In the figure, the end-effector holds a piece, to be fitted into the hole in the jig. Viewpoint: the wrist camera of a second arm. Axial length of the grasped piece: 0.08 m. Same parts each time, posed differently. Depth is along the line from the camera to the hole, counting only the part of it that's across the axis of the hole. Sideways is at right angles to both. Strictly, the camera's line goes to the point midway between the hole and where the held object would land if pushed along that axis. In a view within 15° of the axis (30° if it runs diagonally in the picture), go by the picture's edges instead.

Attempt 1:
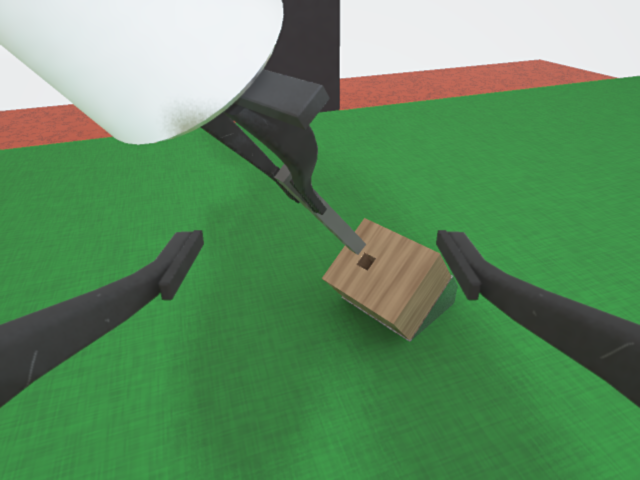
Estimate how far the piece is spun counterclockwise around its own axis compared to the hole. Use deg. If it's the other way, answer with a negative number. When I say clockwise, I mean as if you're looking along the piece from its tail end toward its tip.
-5

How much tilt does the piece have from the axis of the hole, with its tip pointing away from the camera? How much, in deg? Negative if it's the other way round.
-5

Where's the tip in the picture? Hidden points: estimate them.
(357, 246)

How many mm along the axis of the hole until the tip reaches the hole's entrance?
19.1 mm

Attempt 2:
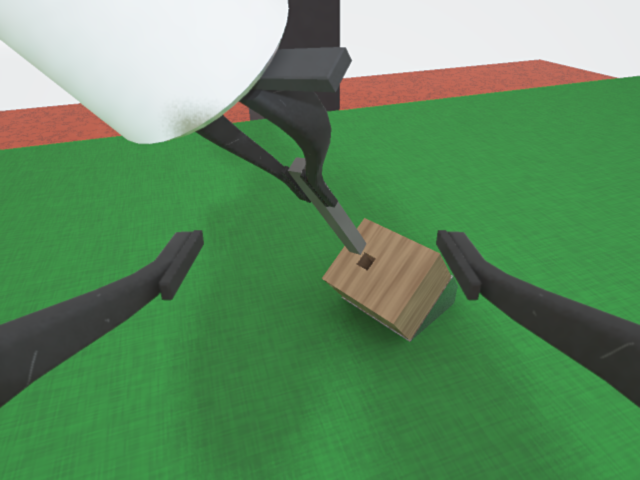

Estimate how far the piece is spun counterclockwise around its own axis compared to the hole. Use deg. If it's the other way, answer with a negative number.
11

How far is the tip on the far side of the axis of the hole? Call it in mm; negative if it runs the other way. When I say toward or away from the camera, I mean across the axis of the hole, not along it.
0.5

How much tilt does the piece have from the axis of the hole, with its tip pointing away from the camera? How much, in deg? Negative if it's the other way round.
-4

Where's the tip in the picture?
(358, 247)

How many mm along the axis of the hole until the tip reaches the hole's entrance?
17.4 mm

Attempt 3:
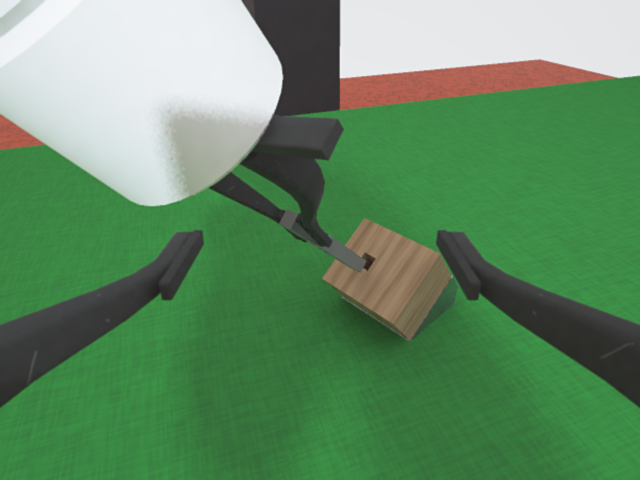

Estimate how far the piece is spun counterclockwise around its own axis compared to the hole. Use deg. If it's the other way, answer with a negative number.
5

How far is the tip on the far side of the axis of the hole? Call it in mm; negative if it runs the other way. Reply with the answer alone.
-1.1

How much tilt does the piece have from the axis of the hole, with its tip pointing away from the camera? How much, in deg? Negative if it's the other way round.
3

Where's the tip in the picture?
(358, 264)

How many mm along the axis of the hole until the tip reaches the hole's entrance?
5.0 mm

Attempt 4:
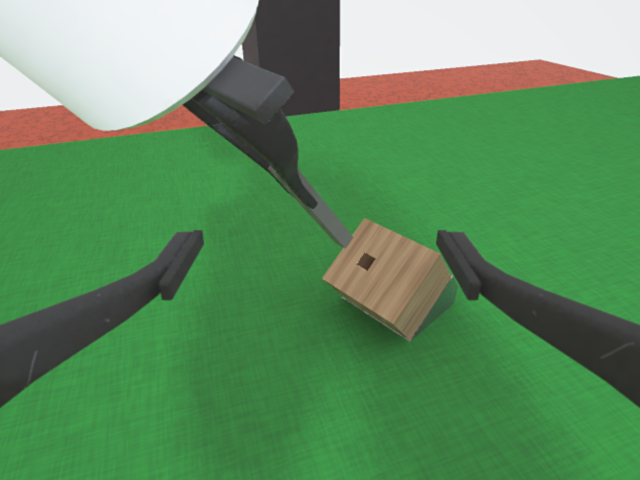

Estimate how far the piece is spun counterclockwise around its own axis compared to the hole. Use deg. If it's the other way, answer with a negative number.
1

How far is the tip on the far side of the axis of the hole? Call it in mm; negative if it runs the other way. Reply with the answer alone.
4.5

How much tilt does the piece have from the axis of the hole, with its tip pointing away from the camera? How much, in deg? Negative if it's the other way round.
0

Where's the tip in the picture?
(344, 240)

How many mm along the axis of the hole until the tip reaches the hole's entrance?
27.2 mm

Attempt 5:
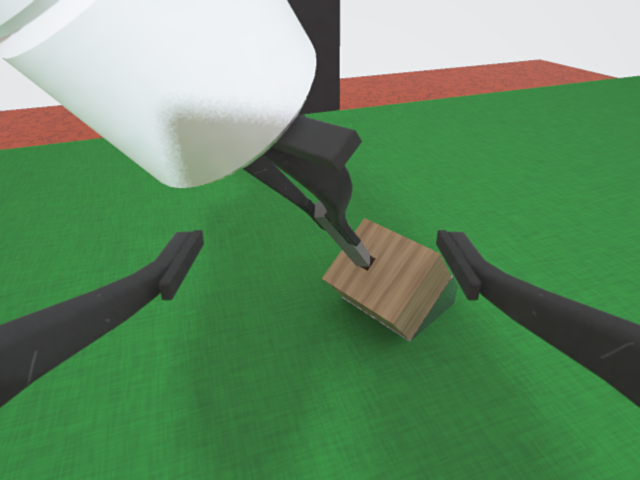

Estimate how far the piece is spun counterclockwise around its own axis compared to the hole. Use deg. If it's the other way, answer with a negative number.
32

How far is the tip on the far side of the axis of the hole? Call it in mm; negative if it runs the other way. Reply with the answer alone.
1.2

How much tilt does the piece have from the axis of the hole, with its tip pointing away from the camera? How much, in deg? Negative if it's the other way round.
9

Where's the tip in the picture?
(363, 260)

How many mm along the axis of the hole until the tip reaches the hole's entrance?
1.1 mm

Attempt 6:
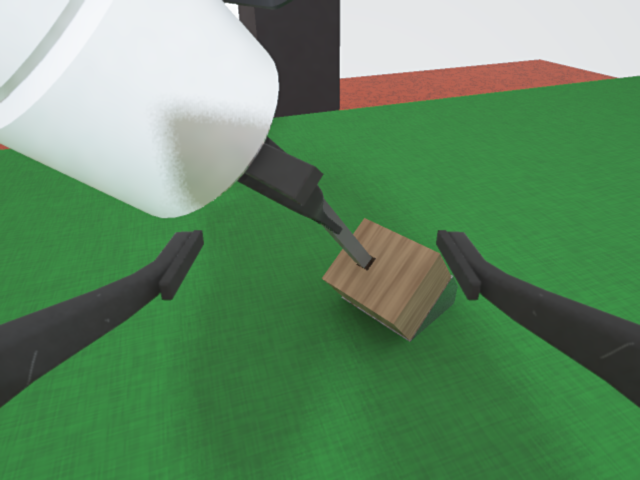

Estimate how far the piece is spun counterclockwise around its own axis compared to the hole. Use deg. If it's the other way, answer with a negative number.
-3

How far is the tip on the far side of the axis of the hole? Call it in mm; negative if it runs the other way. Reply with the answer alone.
2.2

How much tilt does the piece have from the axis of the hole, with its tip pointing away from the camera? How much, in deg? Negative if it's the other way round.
0

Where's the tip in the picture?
(363, 259)

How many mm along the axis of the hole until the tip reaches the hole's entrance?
0.2 mm

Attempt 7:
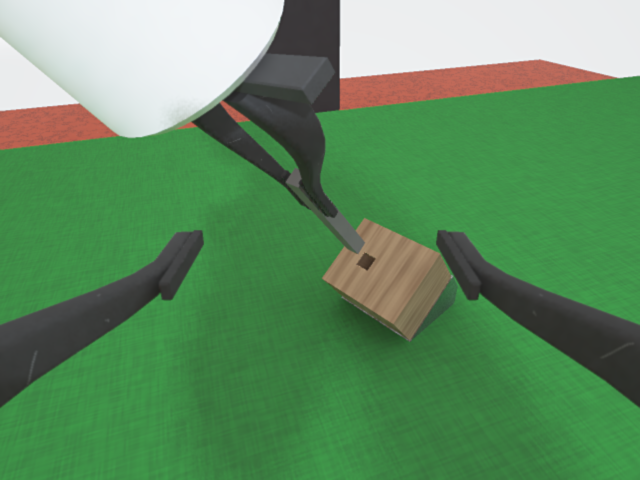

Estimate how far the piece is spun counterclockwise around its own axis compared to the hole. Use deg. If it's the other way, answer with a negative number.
3

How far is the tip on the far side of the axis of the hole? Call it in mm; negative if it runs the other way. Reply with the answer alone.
0.6

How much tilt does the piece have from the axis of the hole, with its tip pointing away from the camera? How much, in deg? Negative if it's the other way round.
3

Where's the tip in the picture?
(356, 246)

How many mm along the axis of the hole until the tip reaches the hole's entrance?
19.9 mm

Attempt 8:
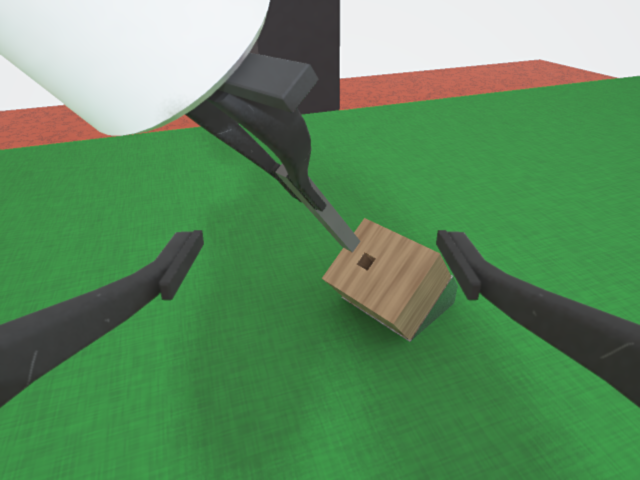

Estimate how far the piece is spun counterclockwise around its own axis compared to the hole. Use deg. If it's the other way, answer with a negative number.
0

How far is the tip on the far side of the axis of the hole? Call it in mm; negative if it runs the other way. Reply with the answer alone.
0.0

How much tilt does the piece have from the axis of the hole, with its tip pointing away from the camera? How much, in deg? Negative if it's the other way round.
0

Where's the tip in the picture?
(351, 244)

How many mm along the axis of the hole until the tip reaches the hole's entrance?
25.6 mm
